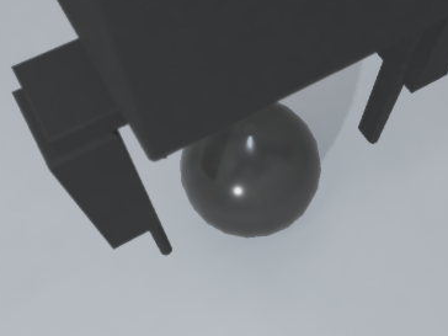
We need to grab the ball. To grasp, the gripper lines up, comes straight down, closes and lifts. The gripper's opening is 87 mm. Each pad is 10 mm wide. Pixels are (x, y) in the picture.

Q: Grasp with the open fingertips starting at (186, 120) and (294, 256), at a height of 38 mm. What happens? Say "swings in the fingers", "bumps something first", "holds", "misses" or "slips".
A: holds
